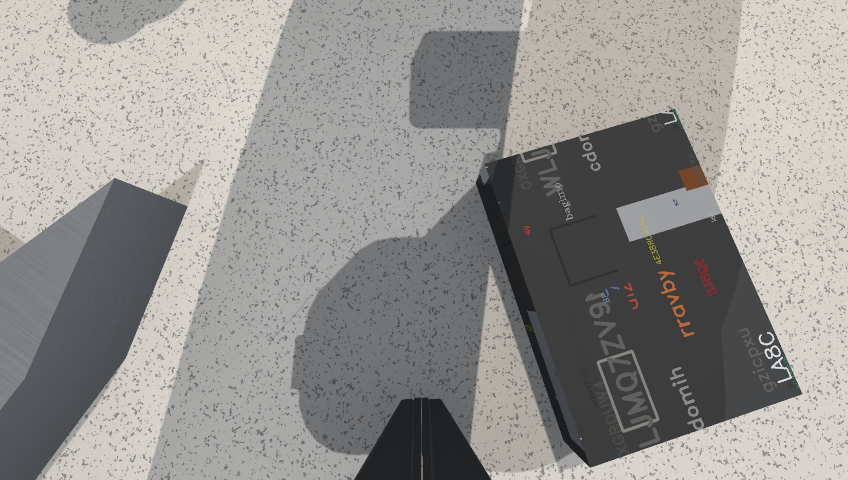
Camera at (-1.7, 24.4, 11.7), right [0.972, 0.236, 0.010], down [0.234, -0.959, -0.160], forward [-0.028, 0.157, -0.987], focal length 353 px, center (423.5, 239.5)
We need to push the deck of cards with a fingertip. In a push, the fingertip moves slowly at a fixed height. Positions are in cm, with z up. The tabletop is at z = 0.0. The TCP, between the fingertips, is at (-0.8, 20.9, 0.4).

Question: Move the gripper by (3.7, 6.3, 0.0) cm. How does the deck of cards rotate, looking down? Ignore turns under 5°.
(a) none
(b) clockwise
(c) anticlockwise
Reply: b

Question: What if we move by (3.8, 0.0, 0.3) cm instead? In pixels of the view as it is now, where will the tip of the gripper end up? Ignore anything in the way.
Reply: (550, 456)
